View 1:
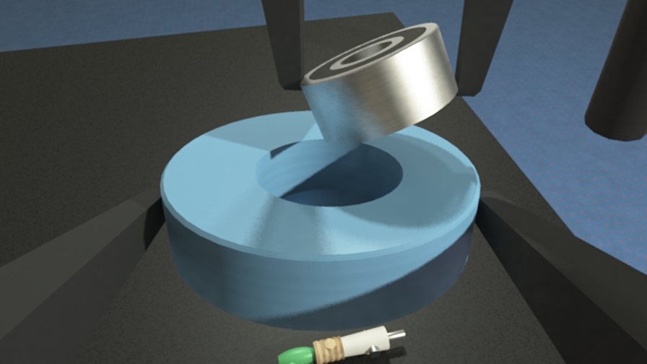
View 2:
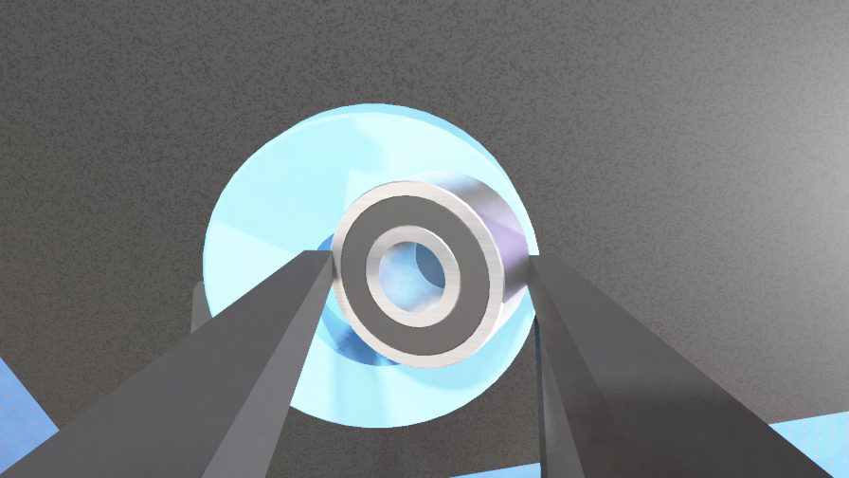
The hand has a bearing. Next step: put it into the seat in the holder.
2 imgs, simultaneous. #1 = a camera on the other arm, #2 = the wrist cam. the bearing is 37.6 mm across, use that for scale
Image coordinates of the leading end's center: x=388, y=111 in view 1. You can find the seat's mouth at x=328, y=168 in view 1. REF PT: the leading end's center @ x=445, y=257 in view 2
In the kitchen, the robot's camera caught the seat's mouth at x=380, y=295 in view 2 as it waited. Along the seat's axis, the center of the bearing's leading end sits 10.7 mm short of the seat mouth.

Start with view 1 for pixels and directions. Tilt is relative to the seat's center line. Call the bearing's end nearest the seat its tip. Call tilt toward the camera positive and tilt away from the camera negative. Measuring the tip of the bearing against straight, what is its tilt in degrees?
+4°
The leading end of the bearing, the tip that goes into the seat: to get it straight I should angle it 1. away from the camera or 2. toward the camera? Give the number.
1
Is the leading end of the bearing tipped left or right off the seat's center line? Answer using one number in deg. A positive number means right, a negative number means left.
+24
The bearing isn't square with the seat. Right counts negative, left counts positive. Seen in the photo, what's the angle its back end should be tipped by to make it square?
-24°
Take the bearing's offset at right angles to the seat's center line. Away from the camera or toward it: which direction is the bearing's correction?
Toward the camera.
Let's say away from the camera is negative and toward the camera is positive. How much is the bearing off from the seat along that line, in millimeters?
-13.9 mm
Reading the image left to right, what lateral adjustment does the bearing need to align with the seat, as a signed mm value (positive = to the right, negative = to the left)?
-14.9 mm
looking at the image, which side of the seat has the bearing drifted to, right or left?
right
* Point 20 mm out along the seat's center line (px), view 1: x=329, y=92
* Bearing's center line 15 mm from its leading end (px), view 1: x=368, y=59
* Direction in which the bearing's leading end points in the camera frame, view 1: [0.39, 0.85, 0.34]
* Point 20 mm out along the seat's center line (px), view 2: x=372, y=333
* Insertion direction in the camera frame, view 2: [0.02, -0.31, 0.95]
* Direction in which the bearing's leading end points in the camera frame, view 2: [0.42, -0.21, 0.88]
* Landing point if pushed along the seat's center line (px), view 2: x=444, y=241
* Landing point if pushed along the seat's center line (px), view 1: x=385, y=148
